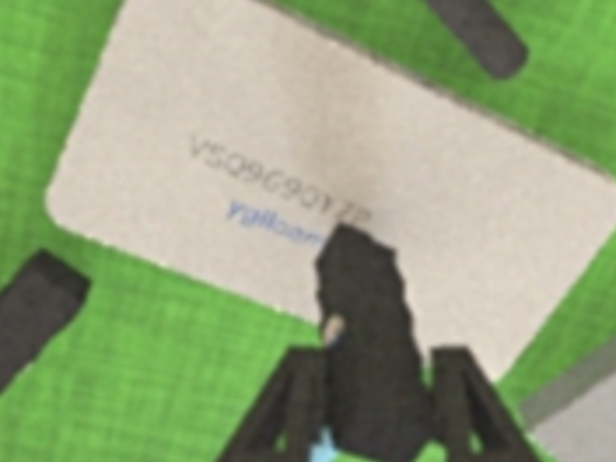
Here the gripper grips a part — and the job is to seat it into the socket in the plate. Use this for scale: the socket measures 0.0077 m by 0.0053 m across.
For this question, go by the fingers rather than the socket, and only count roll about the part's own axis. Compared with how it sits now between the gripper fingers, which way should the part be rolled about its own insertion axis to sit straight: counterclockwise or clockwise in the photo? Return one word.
counterclockwise
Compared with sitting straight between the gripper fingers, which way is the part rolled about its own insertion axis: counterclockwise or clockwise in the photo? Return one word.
clockwise
